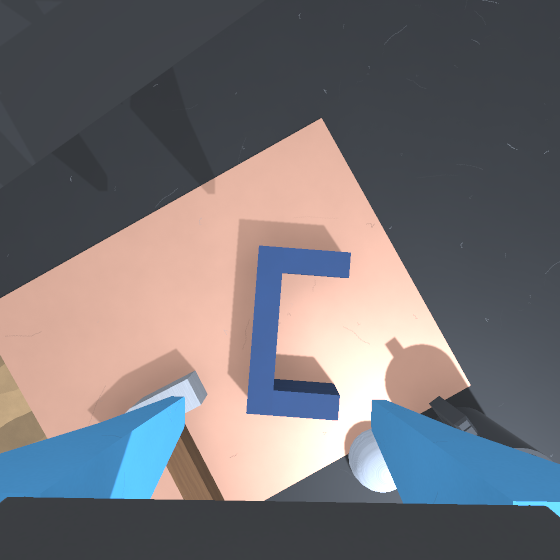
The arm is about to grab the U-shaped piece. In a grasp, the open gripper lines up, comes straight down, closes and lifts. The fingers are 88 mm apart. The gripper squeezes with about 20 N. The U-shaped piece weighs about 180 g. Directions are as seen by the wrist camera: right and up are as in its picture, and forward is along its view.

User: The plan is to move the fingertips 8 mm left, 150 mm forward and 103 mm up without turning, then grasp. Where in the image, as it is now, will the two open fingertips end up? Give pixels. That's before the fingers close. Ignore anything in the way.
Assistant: (223, 236) and (316, 237)

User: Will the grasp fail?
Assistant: Yes.

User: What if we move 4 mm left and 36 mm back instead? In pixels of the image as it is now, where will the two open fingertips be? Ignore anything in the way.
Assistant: (144, 452) and (389, 456)

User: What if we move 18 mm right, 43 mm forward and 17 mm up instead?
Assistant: (234, 354) and (380, 356)

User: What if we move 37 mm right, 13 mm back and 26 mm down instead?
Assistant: (262, 482) and (465, 486)

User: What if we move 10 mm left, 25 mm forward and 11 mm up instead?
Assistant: (179, 371) and (339, 374)
